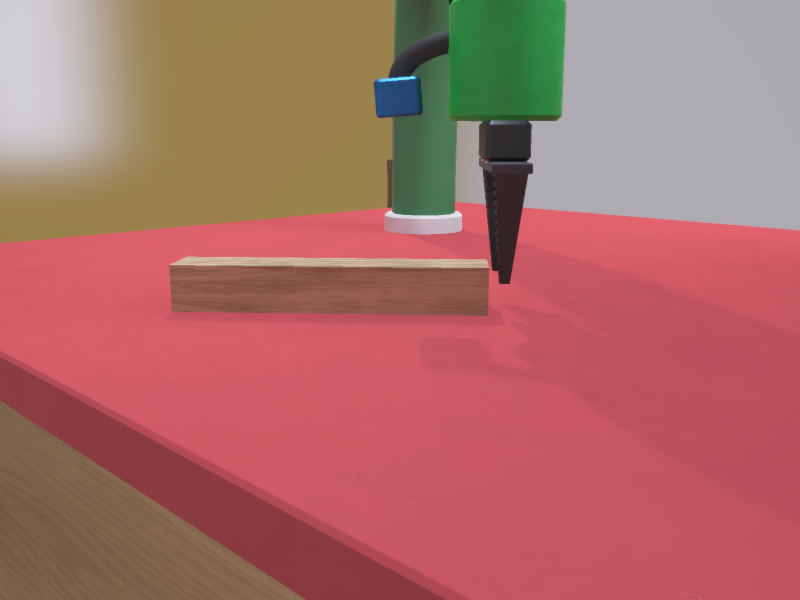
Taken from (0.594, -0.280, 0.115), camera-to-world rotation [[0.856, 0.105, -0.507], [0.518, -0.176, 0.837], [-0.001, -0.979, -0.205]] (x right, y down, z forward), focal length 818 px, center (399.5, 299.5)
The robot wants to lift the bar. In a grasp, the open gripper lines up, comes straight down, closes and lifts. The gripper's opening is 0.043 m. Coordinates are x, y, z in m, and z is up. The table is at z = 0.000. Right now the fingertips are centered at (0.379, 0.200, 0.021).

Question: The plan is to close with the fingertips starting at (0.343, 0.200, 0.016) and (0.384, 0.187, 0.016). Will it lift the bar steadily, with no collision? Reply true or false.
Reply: false
